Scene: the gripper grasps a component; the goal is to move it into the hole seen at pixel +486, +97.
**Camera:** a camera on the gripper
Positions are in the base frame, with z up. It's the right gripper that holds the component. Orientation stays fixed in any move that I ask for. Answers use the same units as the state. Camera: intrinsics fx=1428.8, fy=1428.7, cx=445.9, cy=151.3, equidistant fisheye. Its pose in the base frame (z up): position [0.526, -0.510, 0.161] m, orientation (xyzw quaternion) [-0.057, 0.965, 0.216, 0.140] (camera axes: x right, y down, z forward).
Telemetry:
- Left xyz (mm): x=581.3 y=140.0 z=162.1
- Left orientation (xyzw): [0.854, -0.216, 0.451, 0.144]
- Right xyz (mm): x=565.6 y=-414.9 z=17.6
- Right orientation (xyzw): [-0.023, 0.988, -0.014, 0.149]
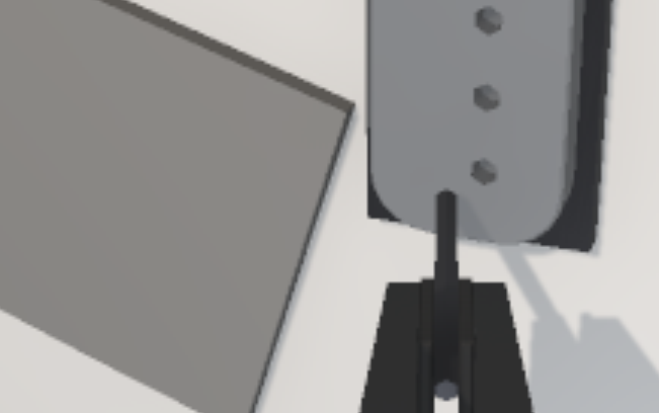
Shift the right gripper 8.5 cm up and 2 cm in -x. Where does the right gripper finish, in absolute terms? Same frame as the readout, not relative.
x=545.6 y=-414.9 z=102.6
